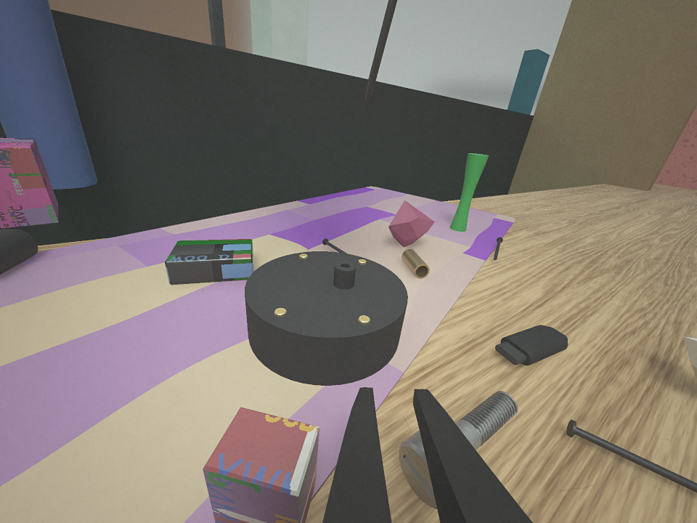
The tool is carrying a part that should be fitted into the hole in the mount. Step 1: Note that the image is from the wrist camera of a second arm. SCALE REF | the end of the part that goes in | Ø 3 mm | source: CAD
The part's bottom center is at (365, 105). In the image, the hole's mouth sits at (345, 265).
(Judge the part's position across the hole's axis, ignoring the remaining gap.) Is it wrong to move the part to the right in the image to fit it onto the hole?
Yes

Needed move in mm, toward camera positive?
-1.9 mm

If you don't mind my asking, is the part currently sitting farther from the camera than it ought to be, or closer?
closer

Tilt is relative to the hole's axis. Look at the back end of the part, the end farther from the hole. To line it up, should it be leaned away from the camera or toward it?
Away

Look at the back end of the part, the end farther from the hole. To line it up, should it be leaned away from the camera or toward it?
Away

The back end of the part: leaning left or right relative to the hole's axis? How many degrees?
10° right

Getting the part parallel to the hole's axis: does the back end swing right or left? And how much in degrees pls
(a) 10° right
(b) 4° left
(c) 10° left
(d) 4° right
c

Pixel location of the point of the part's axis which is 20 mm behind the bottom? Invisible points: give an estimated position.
(381, 45)

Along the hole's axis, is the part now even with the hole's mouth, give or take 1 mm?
no

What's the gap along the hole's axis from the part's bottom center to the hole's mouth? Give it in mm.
73.5 mm

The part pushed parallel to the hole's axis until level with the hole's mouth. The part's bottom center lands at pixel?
(349, 267)

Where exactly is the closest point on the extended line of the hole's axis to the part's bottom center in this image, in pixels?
(360, 105)
